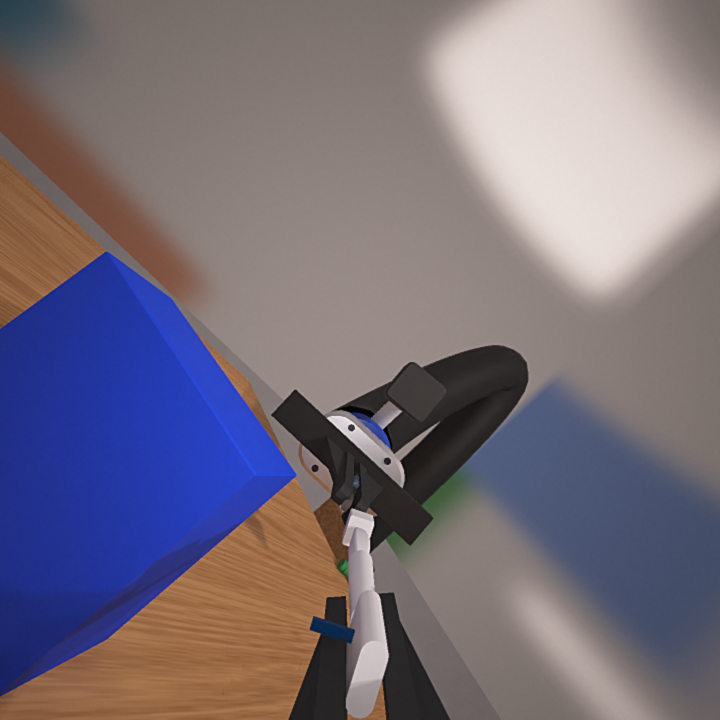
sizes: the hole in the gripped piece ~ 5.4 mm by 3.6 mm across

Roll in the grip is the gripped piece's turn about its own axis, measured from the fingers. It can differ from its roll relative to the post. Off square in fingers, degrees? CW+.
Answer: +21.5°

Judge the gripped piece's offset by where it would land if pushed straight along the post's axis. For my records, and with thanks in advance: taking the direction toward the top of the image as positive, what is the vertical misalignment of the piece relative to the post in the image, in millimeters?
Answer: -7.5 mm

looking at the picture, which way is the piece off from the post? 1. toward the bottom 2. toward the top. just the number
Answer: 1

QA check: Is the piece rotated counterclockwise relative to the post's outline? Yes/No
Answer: Yes

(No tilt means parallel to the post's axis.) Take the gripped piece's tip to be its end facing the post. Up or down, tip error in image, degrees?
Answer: Up 5.4°

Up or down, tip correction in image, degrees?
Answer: Down 5.4°

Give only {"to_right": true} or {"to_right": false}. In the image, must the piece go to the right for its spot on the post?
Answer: {"to_right": false}

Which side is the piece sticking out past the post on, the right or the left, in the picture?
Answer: right

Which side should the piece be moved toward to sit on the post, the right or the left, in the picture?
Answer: left

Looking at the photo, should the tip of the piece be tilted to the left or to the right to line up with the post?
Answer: To the right.

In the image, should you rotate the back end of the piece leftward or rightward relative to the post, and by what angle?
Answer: Leftward, 5.0°
